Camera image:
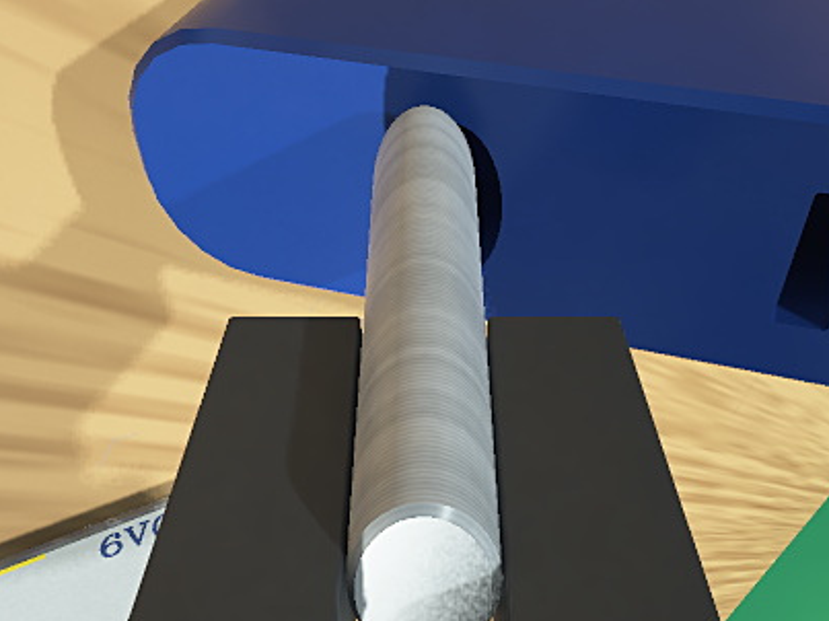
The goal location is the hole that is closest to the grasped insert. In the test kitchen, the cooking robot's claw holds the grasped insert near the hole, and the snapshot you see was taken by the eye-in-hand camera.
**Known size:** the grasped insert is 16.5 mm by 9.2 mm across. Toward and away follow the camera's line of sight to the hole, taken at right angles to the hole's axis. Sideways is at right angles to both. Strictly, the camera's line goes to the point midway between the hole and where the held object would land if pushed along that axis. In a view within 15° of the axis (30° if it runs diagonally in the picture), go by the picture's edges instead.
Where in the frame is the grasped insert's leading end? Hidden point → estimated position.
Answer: [424, 188]

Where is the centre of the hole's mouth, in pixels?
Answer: [453, 205]

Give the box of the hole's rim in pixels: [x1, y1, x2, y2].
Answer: [406, 123, 502, 276]

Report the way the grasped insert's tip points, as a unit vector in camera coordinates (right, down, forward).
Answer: [0.00, -0.74, 0.67]

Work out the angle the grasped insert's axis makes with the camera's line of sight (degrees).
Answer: 32 degrees

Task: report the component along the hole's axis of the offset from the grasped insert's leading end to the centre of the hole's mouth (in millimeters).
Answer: 2.9 mm

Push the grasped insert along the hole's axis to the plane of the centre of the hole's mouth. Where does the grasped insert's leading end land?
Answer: [433, 171]

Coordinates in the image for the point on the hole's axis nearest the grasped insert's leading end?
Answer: [445, 222]

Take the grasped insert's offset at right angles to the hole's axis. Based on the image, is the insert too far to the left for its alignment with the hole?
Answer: Yes

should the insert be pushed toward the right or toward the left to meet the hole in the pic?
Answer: toward the right

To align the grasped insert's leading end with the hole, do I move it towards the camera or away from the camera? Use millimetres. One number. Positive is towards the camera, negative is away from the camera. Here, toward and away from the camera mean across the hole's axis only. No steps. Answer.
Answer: -2.1

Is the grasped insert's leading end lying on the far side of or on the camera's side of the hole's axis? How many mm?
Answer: camera's side, 2.1 mm

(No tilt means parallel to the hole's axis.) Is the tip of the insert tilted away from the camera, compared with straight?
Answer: Yes

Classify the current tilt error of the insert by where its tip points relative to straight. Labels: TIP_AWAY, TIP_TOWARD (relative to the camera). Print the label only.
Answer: TIP_AWAY

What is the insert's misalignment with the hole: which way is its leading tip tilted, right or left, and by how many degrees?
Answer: Left, 16 degrees

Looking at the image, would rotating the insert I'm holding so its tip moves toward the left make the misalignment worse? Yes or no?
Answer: Yes

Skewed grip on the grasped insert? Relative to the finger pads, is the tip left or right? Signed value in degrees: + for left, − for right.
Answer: 0
